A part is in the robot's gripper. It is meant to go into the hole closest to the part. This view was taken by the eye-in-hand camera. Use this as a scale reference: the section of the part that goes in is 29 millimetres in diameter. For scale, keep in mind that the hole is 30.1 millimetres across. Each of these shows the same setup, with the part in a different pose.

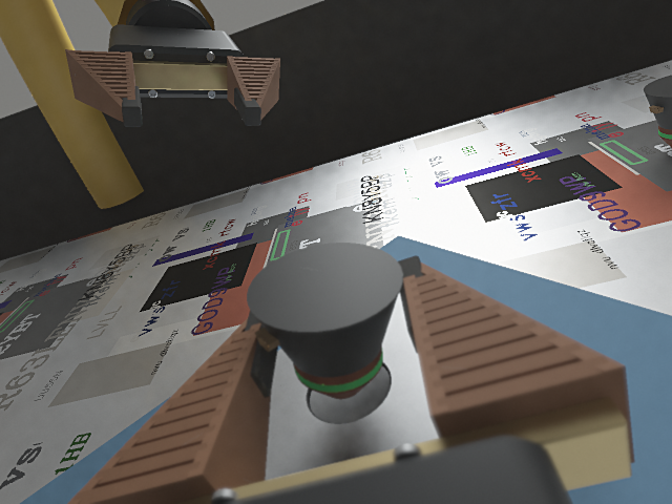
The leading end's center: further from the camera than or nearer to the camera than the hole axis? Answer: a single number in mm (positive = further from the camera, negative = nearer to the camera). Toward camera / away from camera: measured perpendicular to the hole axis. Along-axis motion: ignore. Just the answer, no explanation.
-5.2
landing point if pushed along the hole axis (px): [349, 398]
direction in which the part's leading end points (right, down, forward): [0.14, 0.86, 0.49]
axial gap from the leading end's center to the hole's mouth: 7.0 mm

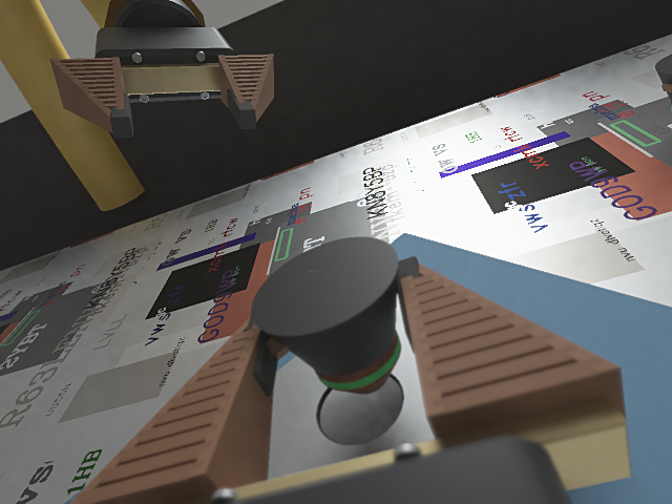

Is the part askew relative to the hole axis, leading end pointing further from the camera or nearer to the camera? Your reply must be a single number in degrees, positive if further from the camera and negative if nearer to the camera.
-2.0

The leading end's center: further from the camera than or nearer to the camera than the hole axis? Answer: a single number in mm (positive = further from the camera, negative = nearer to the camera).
0.3
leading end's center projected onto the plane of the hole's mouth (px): [376, 393]
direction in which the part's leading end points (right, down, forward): [0.36, 0.81, 0.46]
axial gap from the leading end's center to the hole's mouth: 7.9 mm

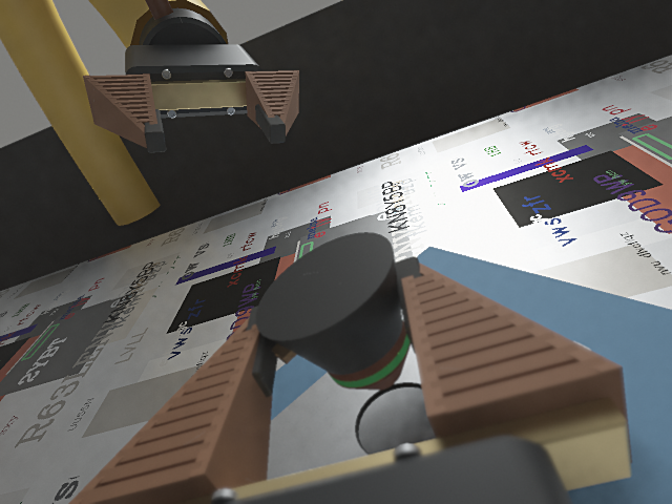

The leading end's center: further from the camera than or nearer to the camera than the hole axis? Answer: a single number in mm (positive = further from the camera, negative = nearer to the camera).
6.2
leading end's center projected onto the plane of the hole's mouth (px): [397, 403]
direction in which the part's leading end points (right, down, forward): [0.48, 0.76, 0.43]
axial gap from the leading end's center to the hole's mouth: 15.2 mm

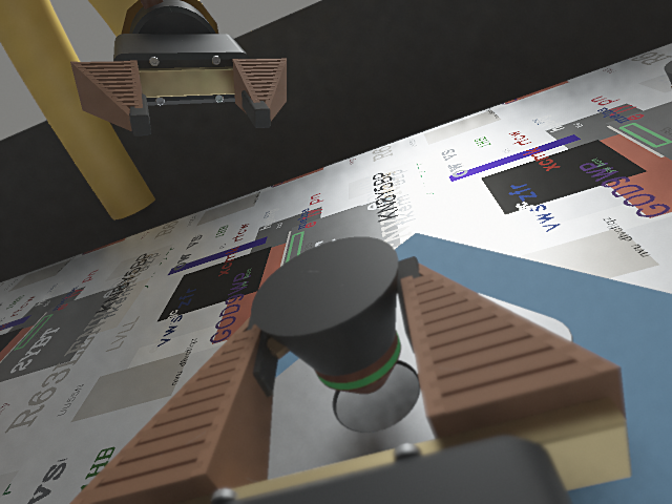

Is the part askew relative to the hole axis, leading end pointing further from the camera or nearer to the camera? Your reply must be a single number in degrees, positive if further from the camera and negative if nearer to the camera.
-0.1

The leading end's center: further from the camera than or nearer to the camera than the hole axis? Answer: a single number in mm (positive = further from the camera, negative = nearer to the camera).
0.1
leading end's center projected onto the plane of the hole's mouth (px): [375, 392]
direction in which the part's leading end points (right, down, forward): [0.36, 0.81, 0.46]
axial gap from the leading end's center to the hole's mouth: 6.9 mm

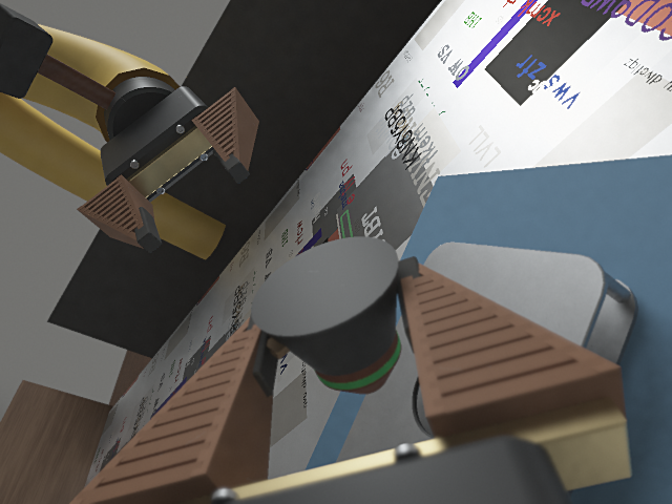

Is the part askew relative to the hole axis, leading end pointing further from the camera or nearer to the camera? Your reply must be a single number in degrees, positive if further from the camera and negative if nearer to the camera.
14.8

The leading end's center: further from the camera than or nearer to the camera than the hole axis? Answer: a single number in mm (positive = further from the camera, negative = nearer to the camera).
4.7
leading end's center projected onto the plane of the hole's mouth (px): [429, 403]
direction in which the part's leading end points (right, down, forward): [0.36, 0.81, 0.46]
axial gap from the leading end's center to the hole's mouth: 29.1 mm

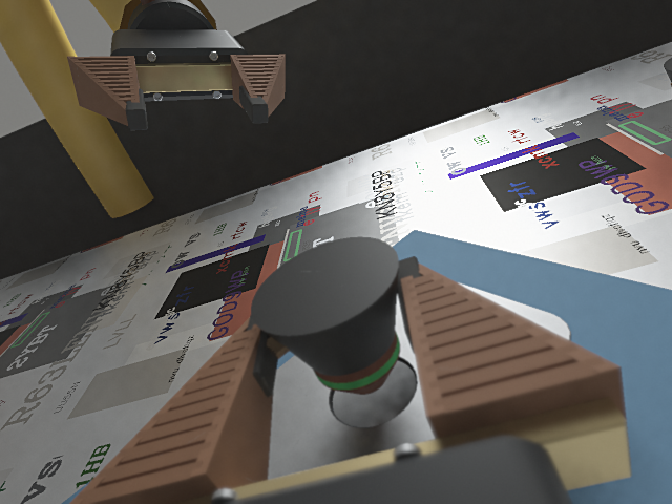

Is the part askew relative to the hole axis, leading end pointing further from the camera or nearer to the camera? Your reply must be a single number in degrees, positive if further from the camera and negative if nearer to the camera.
0.1

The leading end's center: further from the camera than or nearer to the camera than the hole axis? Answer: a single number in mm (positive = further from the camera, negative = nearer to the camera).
0.3
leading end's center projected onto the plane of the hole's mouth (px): [371, 387]
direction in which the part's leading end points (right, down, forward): [0.35, 0.82, 0.46]
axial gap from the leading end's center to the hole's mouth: 4.2 mm

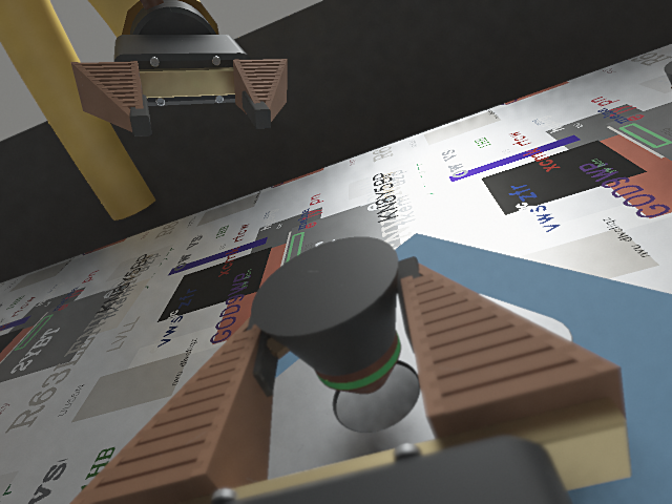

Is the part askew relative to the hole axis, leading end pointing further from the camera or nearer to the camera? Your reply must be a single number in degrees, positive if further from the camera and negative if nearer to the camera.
0.0

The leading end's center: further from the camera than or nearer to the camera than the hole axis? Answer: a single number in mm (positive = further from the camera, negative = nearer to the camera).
0.0
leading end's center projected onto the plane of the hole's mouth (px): [375, 392]
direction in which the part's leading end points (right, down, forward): [0.36, 0.81, 0.46]
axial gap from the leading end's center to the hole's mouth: 7.0 mm

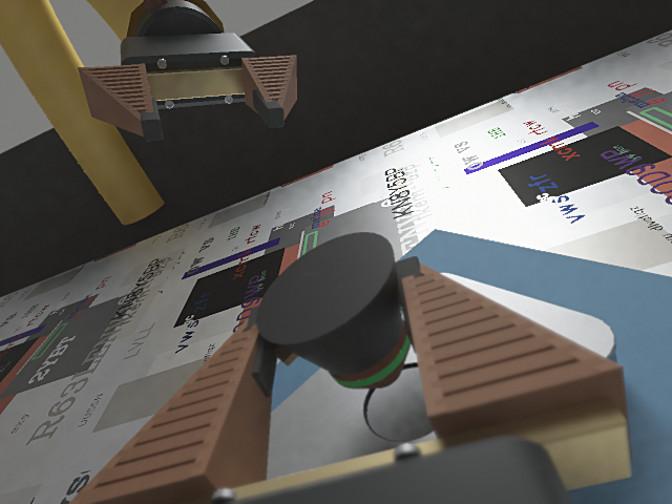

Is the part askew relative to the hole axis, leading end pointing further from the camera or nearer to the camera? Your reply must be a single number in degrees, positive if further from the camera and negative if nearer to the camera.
0.2

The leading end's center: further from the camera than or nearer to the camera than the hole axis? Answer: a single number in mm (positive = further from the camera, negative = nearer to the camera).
7.5
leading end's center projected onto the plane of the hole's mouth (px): [392, 387]
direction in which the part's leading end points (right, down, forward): [0.48, 0.74, 0.46]
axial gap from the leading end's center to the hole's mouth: 8.1 mm
